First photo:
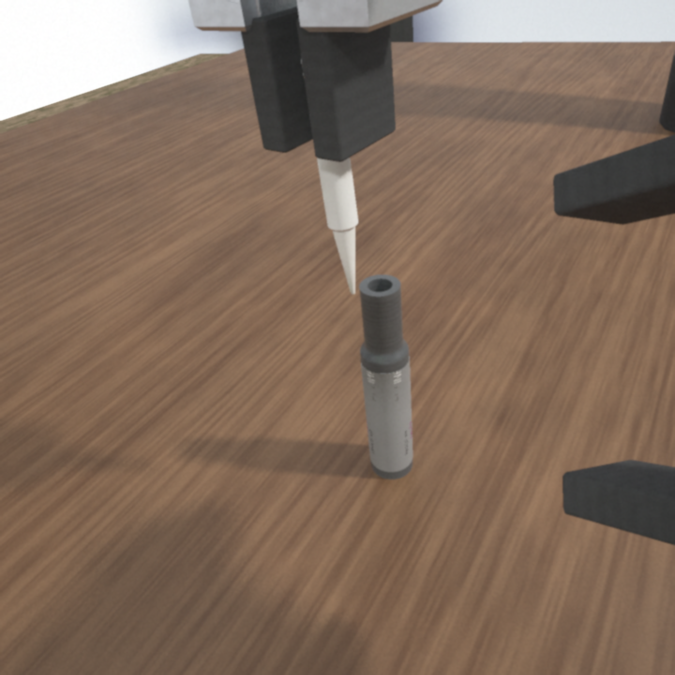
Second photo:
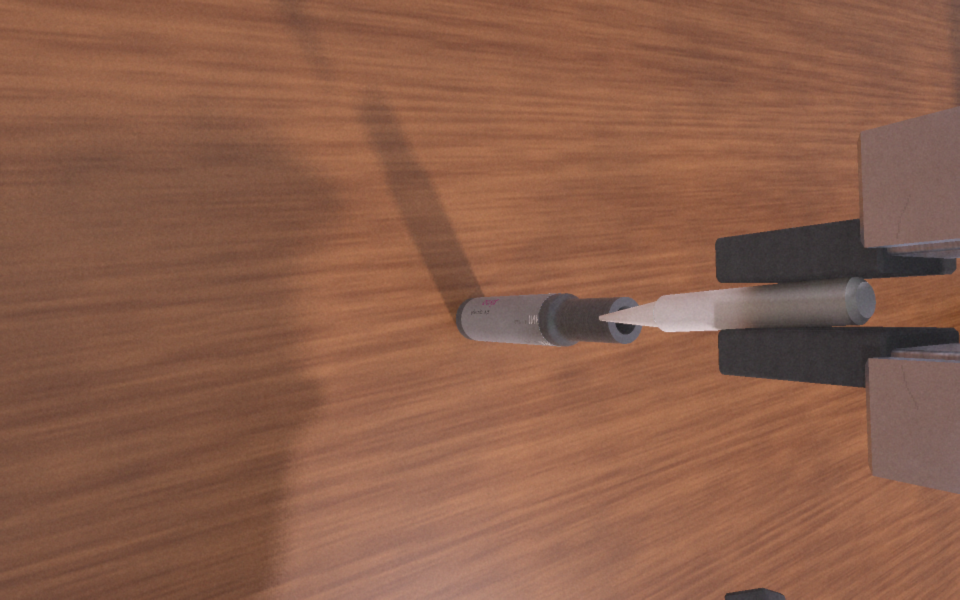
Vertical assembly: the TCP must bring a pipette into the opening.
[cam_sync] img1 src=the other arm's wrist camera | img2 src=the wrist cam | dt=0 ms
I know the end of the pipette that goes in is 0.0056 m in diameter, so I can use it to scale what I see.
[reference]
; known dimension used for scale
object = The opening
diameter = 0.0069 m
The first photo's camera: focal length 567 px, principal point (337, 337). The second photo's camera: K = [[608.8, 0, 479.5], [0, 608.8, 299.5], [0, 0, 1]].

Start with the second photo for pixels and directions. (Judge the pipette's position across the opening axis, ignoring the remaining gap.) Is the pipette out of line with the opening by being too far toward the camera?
Yes

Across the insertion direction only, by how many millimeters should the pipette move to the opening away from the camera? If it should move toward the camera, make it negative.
+11 mm

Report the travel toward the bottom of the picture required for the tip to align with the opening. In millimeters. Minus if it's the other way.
0

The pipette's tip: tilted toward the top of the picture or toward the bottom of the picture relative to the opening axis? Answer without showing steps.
down
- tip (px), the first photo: (353, 293)
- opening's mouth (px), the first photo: (379, 285)
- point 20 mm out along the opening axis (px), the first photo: (375, 217)
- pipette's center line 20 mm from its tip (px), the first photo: (342, 221)
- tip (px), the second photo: (600, 318)
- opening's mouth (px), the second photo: (625, 320)
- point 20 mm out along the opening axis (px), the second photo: (693, 320)
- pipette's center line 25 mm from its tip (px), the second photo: (689, 312)
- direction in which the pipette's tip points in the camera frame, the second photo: [-0.51, 0.07, 0.86]
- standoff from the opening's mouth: 3 mm
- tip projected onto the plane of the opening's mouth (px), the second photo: (591, 318)
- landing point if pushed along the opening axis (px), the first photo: (354, 303)
